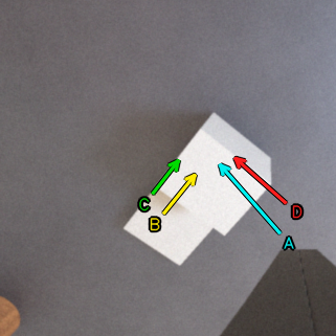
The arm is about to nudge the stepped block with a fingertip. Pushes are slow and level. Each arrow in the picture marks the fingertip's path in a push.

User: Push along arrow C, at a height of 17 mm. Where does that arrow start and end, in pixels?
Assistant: From [153, 193] to [178, 161]

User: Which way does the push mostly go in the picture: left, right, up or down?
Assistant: up

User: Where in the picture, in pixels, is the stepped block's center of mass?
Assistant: [208, 181]

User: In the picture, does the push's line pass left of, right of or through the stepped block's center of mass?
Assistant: Left of it

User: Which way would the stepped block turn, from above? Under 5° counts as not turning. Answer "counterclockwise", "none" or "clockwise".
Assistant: clockwise
